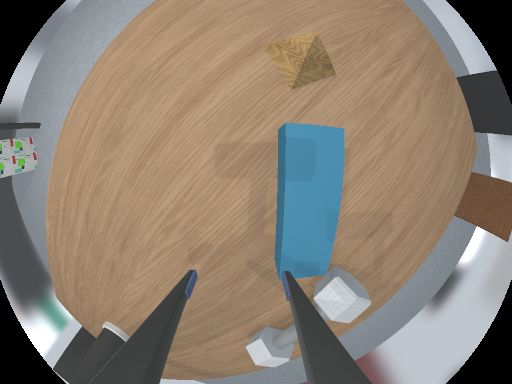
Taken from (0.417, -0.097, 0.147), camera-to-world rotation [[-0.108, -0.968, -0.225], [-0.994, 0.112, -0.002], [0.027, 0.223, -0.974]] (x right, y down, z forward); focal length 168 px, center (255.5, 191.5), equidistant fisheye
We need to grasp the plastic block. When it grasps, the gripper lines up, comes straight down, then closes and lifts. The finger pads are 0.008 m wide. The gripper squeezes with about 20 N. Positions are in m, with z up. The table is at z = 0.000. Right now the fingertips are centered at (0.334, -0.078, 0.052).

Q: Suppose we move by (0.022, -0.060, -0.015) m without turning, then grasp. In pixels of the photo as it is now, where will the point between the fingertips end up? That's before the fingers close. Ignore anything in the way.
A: (314, 230)

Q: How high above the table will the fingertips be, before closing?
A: 0.036 m

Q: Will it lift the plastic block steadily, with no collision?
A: No.
